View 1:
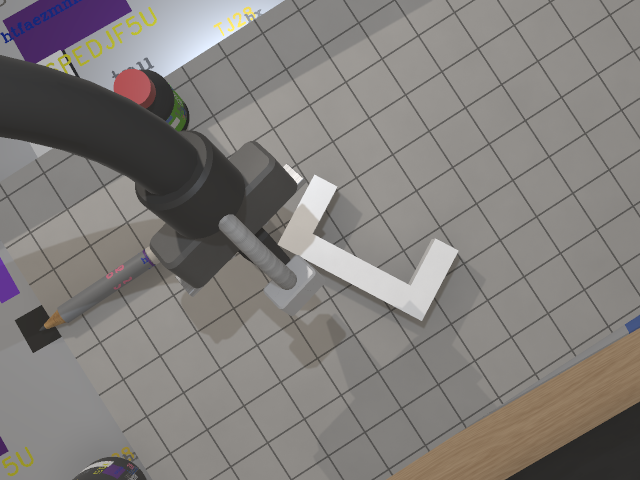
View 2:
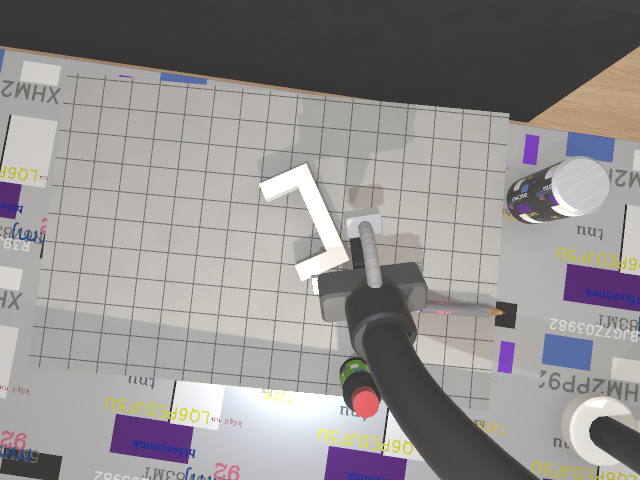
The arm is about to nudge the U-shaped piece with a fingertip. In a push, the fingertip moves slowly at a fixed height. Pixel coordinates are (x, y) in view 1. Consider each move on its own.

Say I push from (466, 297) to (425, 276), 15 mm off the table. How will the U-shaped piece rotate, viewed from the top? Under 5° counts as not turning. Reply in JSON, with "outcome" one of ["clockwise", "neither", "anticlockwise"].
{"outcome": "neither"}

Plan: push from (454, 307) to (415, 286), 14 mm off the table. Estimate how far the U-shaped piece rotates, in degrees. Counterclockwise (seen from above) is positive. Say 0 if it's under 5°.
0

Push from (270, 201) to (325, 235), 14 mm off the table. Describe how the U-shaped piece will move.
It slides along with almost no turn.

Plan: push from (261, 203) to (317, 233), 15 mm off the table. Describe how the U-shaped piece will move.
It slides along with almost no turn.
